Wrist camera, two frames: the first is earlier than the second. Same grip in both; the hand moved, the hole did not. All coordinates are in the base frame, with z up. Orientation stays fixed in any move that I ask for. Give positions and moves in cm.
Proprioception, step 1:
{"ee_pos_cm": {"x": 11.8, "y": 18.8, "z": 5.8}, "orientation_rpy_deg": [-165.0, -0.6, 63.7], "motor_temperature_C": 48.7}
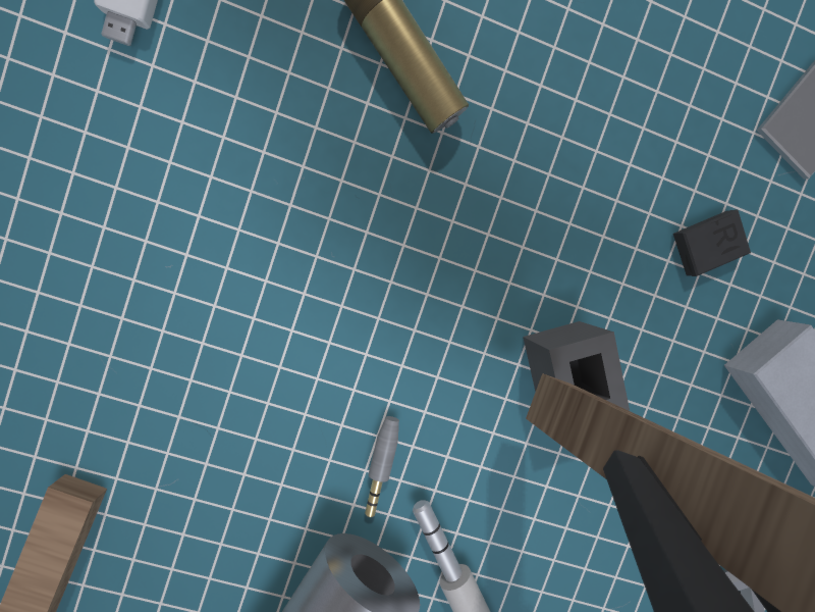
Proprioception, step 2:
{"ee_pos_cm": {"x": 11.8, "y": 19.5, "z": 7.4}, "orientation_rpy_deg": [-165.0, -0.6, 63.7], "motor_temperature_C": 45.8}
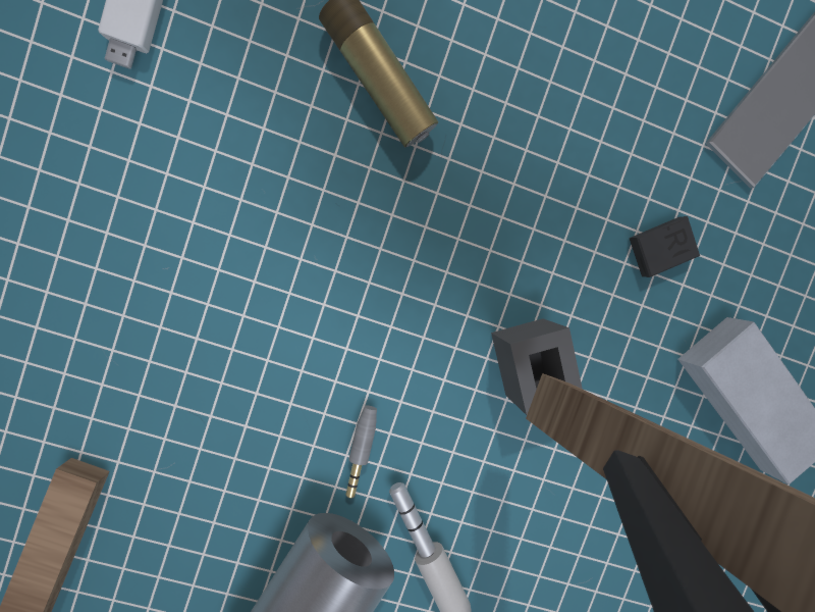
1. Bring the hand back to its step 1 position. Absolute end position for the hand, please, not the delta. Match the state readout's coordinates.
{"x": 11.8, "y": 18.8, "z": 5.8}
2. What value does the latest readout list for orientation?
[-165.0, -0.6, 63.7]
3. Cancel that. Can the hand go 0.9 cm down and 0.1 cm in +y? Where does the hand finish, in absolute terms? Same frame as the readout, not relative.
{"x": 11.8, "y": 19.6, "z": 6.5}
